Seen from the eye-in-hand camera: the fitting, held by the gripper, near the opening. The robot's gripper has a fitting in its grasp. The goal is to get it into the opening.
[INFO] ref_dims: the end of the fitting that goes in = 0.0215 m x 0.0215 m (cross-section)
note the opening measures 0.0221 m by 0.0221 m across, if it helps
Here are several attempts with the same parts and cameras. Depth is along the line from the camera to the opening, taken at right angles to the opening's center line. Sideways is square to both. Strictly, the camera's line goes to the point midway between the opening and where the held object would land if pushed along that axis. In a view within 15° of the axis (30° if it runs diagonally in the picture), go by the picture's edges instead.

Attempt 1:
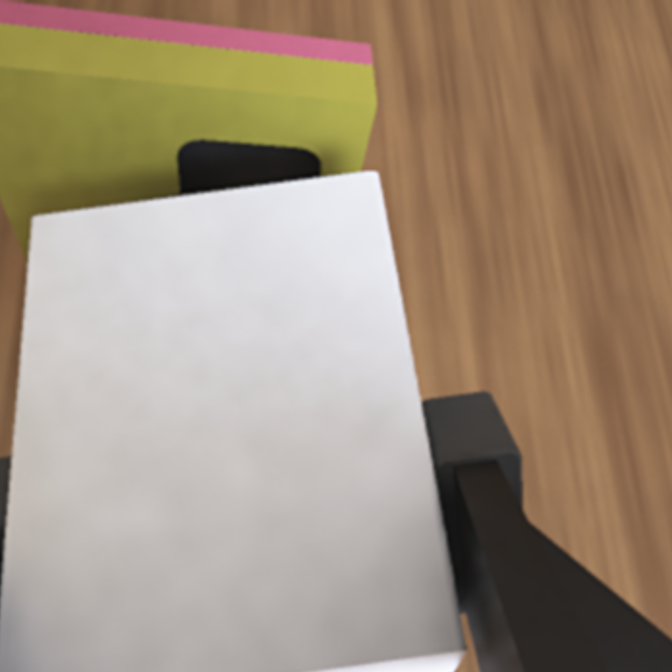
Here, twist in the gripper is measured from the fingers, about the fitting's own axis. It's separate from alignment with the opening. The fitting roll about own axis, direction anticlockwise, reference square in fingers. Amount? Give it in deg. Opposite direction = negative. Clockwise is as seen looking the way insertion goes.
0
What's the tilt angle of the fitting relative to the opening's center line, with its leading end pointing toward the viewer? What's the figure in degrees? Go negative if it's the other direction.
-1
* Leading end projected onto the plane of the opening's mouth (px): (230,194)

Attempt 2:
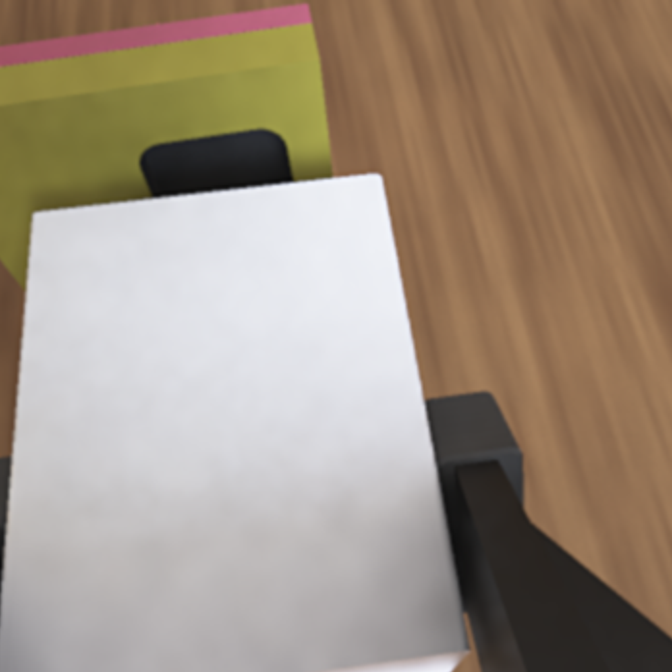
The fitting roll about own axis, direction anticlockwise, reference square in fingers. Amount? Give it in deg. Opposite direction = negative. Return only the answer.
-2
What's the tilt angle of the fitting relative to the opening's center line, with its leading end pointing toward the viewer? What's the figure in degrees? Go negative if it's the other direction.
+4
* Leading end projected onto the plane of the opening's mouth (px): (227,208)

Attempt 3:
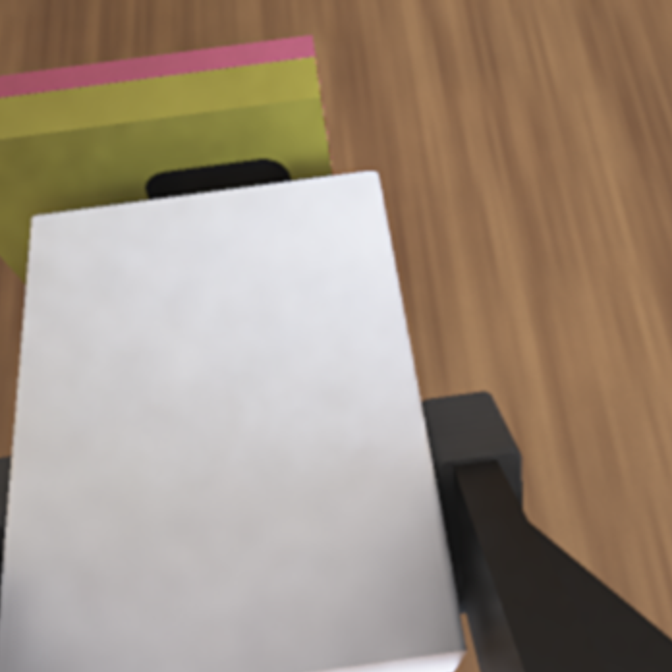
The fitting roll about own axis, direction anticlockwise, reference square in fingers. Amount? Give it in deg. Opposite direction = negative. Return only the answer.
0
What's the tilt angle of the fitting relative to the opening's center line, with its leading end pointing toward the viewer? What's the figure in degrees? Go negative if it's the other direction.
0
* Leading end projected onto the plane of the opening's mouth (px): (229,215)

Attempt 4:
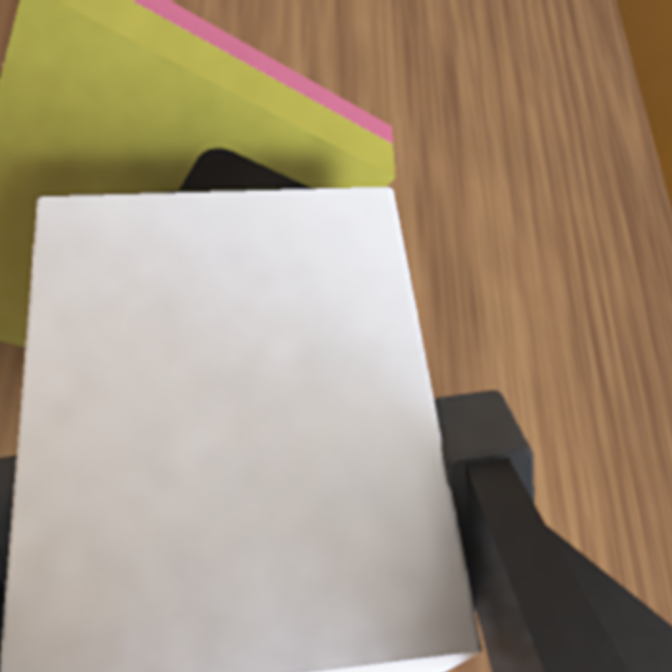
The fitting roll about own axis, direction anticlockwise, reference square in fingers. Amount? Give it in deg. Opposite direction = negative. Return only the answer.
-9
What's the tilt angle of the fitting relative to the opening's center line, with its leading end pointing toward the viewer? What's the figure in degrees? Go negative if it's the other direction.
+2
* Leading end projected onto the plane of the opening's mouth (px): (232,190)

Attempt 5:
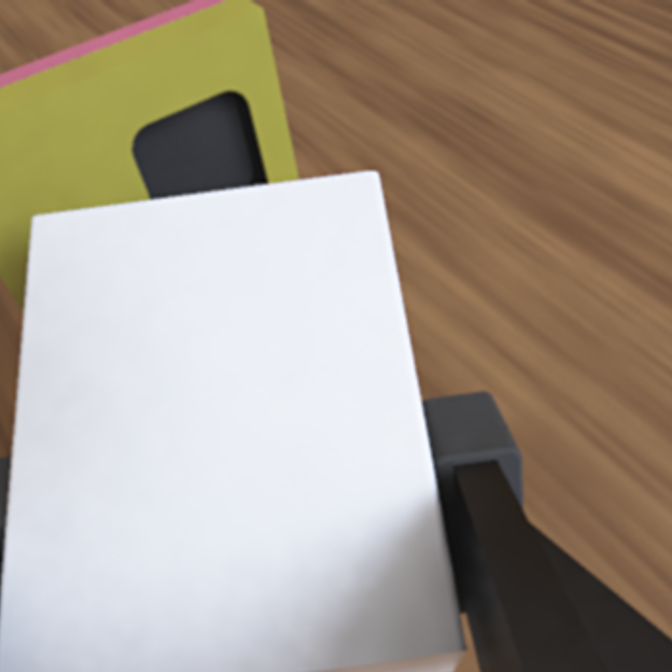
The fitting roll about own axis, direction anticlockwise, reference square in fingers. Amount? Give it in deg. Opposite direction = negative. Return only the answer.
0
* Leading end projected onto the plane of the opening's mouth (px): (178,183)
